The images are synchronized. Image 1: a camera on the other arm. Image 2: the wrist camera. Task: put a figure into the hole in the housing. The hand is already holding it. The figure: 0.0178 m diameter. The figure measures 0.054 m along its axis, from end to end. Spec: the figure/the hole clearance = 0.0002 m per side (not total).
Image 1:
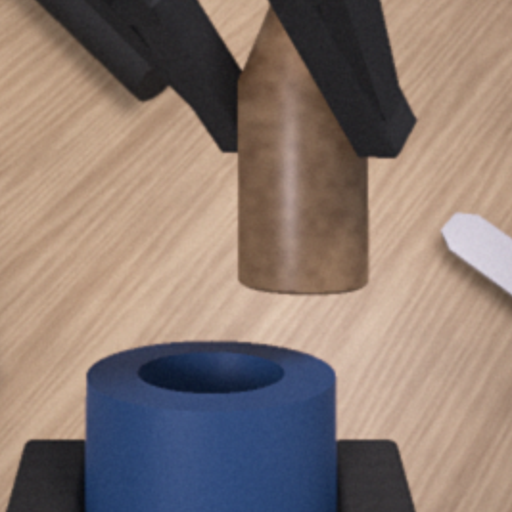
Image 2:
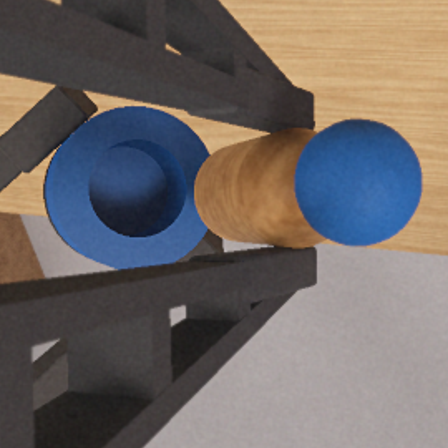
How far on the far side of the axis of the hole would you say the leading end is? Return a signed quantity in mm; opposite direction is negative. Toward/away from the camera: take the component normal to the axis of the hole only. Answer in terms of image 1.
12
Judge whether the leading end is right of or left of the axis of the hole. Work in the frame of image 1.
Right
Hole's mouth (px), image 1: [211, 371]
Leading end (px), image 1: [302, 283]
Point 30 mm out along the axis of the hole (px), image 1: [211, 129]
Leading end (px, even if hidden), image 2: [240, 193]
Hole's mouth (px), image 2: [138, 188]
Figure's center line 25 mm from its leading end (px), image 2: [292, 188]
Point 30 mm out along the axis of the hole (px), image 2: [177, 181]
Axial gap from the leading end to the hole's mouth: 9 mm
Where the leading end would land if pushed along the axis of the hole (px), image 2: [226, 194]
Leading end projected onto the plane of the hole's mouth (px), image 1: [302, 347]
